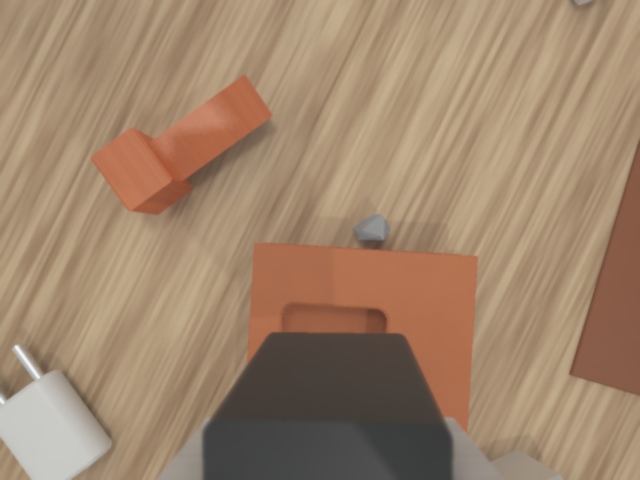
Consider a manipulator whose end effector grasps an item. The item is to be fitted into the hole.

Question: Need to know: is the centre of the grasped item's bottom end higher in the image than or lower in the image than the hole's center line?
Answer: higher
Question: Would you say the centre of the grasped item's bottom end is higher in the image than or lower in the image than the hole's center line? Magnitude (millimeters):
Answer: higher, 5 mm
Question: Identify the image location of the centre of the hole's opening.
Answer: (332, 359)
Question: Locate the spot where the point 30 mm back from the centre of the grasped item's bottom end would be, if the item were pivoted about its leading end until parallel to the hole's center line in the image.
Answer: (338, 461)
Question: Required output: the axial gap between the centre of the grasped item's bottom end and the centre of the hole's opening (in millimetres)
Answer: 58 mm
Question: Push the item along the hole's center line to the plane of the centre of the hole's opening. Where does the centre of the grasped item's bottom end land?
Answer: (334, 347)
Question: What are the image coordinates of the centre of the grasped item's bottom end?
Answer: (336, 402)
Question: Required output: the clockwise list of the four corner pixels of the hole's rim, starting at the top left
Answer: (282, 303), (388, 309), (381, 415), (276, 408)
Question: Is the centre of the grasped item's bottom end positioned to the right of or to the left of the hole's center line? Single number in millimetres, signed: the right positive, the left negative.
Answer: 1
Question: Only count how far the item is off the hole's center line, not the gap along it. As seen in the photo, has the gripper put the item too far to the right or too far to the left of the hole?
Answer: It has put it too far to the right.
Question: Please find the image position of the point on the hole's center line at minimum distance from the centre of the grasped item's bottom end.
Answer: (333, 420)
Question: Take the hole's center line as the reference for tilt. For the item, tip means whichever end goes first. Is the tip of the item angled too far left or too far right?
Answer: Too far right
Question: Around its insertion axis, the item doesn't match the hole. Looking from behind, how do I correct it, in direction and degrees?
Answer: Clockwise by 3°
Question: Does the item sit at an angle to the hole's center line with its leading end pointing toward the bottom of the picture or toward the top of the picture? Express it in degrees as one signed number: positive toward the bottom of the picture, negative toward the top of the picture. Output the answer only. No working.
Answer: -3
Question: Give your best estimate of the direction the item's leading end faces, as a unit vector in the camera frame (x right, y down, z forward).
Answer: [0.04, -0.06, 1.00]
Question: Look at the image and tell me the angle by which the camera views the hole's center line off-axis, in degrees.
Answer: 16 degrees
